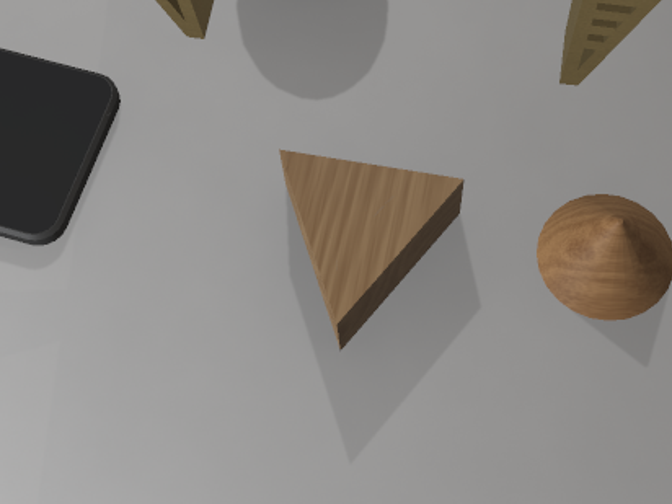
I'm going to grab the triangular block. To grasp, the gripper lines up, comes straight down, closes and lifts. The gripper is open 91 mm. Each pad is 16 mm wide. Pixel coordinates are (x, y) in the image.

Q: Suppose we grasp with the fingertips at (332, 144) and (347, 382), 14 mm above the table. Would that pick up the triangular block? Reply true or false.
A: true
